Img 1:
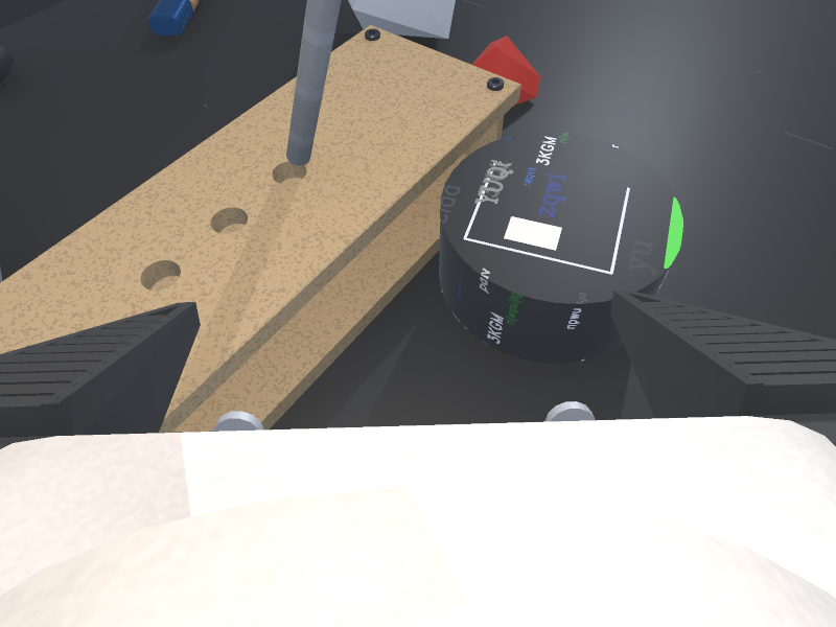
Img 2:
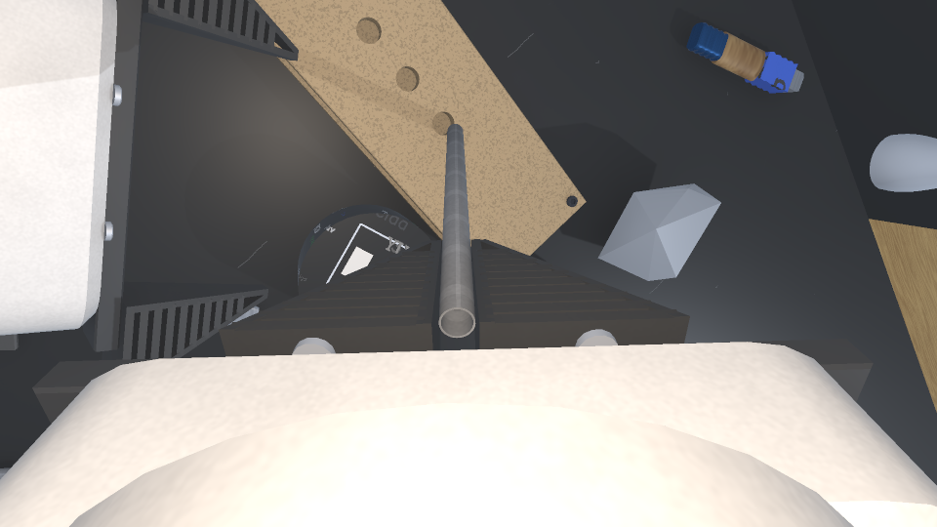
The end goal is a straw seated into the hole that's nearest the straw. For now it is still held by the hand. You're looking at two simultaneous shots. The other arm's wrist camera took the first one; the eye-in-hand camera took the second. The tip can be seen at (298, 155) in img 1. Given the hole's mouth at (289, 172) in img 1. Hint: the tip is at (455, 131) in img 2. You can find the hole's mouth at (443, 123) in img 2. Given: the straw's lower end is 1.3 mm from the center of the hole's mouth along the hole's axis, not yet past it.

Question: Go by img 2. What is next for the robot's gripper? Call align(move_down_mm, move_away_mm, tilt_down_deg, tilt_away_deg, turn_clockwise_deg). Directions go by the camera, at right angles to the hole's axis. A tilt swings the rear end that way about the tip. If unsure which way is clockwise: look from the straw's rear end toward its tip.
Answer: align(-3.1, -4.4, -14, 17, 0)
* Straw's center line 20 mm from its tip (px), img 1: (306, 104)
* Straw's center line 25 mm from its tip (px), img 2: (455, 149)
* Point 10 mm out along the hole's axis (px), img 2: (450, 123)
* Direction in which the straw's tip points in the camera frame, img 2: [-0.02, -0.46, 0.89]
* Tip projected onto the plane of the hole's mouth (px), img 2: (454, 131)
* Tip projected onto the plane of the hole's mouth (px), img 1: (299, 159)
